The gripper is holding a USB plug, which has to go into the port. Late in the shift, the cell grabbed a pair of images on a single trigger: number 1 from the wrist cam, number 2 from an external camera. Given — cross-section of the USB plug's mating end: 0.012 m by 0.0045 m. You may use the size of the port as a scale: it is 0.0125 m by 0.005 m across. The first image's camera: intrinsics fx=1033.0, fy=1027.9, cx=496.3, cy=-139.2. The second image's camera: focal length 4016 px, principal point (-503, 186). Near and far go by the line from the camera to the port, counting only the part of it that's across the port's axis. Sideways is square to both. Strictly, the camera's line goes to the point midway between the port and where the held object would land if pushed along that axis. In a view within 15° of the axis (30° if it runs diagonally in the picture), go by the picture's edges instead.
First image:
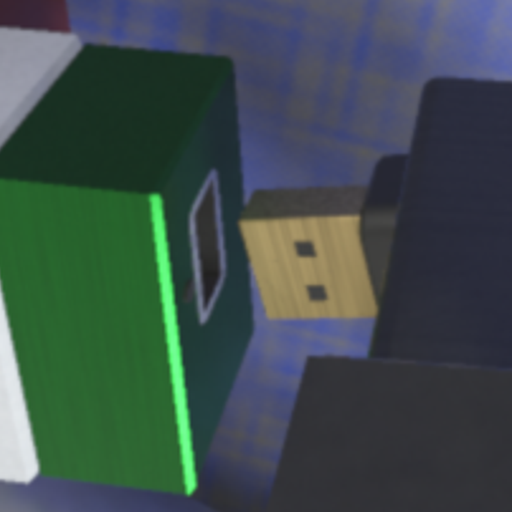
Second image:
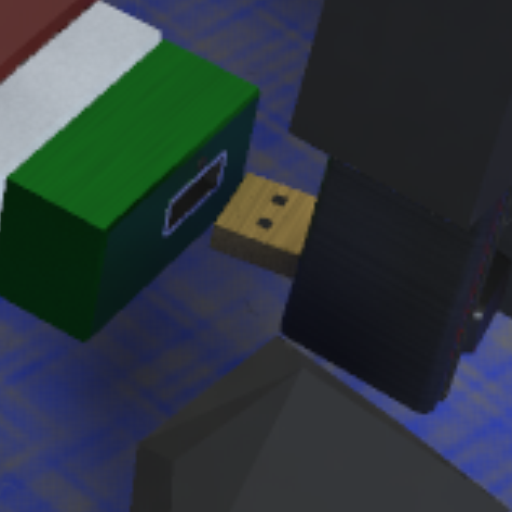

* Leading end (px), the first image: (259, 254)
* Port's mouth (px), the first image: (208, 246)
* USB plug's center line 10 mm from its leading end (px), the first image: (362, 251)
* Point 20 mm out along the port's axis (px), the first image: (417, 269)
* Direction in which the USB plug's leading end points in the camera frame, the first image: [-0.98, 0.09, 0.15]
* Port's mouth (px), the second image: (194, 193)
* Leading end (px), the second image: (228, 209)
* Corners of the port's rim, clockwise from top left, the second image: (171, 203), (223, 155), (217, 184), (166, 232)
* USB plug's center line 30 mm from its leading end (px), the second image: (449, 291)
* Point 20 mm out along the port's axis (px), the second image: (327, 263)
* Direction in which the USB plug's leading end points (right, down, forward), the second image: [-0.87, -0.34, 0.35]
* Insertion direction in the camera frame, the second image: [-0.77, -0.44, 0.46]
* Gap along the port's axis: 0.51 cm
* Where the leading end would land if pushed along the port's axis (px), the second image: (194, 192)
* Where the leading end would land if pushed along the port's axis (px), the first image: (207, 248)
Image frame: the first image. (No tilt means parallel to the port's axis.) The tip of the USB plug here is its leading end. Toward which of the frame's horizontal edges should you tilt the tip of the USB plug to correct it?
Toward the top edge
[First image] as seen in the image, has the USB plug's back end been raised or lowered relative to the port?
it's been raised.
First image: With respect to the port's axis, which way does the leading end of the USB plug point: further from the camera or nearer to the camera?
Further
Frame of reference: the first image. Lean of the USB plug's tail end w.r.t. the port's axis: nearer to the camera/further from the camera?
Nearer
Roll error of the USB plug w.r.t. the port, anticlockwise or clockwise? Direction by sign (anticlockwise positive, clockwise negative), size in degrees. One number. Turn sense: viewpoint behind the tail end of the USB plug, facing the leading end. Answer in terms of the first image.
-1
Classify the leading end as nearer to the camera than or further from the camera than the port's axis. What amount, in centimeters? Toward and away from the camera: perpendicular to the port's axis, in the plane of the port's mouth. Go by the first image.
Nearer, 0.01 cm
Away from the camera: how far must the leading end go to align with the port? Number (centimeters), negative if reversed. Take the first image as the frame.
+0.01
